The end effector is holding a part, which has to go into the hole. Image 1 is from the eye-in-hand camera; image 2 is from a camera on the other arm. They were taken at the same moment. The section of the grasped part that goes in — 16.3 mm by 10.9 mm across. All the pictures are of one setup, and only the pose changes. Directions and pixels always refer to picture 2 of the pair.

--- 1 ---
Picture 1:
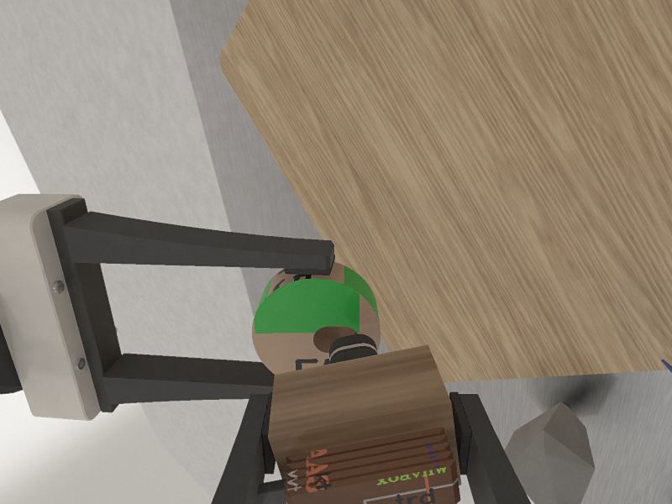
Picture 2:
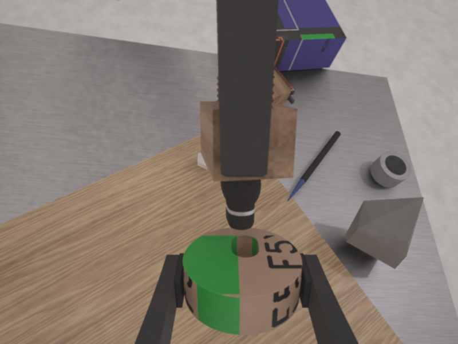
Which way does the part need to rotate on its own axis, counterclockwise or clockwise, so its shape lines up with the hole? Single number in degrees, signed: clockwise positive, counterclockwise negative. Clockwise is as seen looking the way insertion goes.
+10.1
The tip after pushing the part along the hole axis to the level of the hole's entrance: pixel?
(239, 238)
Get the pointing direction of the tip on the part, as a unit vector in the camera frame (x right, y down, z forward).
[0.00, 0.96, 0.27]
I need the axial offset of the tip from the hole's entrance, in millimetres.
7.8

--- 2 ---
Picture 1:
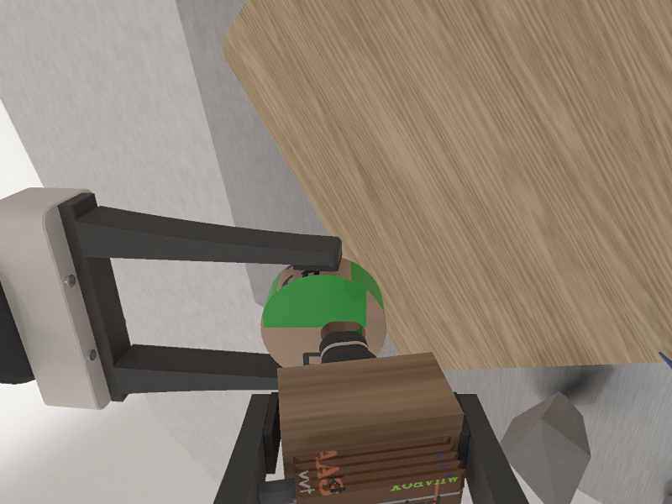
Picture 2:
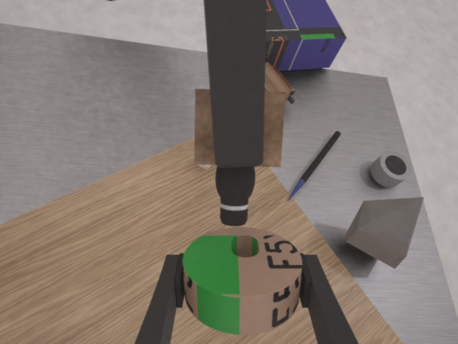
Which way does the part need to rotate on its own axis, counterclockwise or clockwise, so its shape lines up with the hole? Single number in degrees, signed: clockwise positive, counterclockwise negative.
0.0
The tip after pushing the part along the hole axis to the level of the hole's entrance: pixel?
(233, 246)
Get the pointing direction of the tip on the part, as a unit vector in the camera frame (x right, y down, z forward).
[-0.03, 0.98, 0.18]
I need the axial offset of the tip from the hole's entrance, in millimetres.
12.2
